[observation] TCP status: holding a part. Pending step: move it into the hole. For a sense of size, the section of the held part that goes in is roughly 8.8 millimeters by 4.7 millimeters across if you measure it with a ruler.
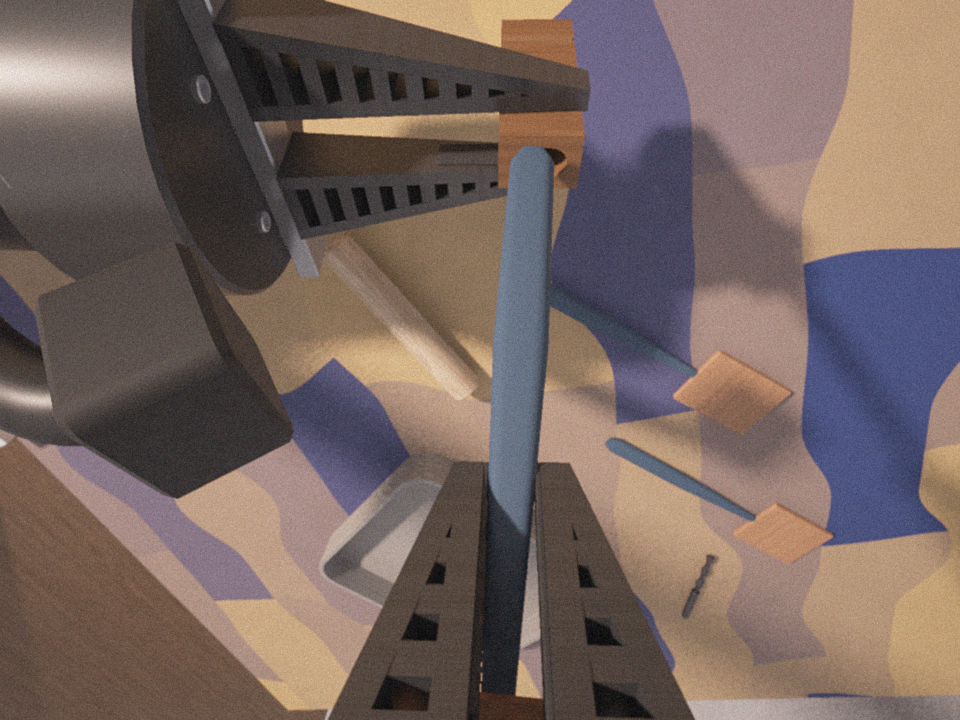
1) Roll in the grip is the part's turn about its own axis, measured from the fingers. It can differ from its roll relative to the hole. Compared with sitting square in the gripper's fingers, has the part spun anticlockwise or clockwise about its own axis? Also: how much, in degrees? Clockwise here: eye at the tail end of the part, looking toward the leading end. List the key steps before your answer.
Across its leading end, its midline runs from (520, 151) to (545, 152)
Square in the fingers, that would run from (520, 151) to (545, 152)
So it's rolled about 0°
Final answer: 0°
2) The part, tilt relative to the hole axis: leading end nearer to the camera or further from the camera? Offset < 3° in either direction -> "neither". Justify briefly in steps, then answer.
If it were straight, the part would be seen about 37° from end-on
It's seen about 37° from end-on
Its tail end leans 37 - 37 = 0°
Final answer: neither
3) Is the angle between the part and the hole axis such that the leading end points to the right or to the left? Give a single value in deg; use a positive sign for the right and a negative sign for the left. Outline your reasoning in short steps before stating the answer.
Leading end at (533, 152)
50 mm back along its center line: (519, 361)
If it were straight, that would be at (539, 361)
The difference has a component of 19.5 px to the left
At about 6.51 px/mm, that's 19.5 / 6.51 = 3.0 mm
Its tail end leans asin(3.0 / 50) = 3° that way, so its leading end points to the right
Final answer: 3
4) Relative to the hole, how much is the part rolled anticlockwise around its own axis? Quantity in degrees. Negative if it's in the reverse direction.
1
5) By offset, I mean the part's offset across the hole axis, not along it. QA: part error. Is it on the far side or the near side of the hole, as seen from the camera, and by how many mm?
Near side, 5.3 mm
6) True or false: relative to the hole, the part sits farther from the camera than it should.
False
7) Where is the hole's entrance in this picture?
(539, 163)
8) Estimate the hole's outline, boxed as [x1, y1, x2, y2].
[512, 148, 566, 177]
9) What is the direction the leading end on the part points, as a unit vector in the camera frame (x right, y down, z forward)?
[0.09, -0.84, 0.53]
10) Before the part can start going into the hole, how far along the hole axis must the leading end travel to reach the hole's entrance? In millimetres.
3.2 mm
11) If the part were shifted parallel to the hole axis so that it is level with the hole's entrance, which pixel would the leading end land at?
(532, 142)
